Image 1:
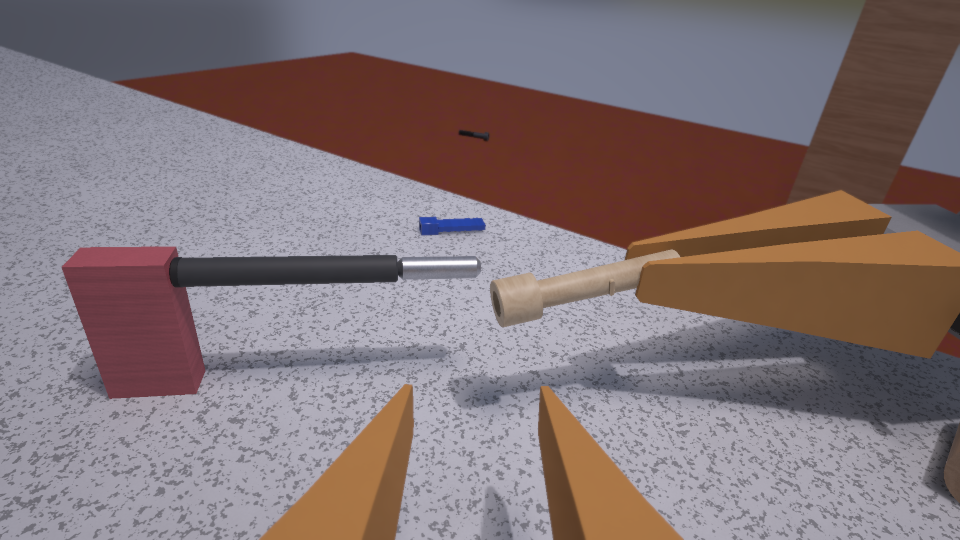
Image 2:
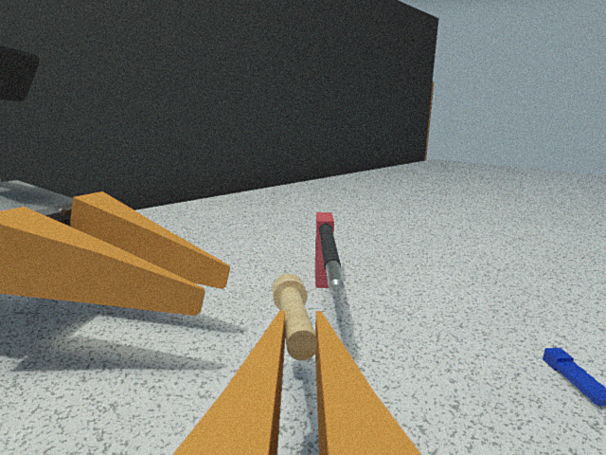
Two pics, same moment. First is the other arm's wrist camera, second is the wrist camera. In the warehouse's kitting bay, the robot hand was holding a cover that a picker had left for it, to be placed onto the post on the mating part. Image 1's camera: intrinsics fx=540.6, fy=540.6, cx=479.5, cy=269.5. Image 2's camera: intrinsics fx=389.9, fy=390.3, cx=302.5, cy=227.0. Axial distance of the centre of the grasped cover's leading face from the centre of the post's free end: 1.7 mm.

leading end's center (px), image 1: (496, 304)

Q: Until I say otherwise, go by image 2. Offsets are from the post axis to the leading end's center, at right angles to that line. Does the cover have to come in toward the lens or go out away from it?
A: out

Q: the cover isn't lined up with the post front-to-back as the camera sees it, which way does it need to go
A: back, away from the camera
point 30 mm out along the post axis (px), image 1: (549, 265)
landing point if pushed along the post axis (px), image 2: (288, 287)
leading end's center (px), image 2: (288, 288)
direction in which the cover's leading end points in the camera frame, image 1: [-0.96, 0.20, -0.19]
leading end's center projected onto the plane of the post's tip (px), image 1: (492, 304)
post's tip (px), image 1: (480, 267)
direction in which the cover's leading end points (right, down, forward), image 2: [-0.11, -0.14, 0.98]

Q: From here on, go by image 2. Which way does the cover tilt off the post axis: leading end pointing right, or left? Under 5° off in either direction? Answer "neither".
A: left

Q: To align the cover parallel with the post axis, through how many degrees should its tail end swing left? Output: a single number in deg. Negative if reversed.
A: 7
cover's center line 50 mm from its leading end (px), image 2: (296, 322)
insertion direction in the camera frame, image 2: [0.00, -0.28, 0.96]
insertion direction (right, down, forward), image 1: [-0.98, 0.02, -0.18]

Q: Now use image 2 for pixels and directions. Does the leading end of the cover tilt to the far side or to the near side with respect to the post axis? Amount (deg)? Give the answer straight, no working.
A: far side, 8°

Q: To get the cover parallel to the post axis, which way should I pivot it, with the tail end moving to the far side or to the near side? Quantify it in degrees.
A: far side, 8°
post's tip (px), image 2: (336, 288)
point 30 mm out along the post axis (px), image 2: (341, 314)

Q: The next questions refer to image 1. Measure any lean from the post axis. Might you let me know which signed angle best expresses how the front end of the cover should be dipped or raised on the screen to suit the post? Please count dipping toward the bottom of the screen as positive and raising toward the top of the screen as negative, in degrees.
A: -11°

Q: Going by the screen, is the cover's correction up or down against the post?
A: The correction is up on the screen.
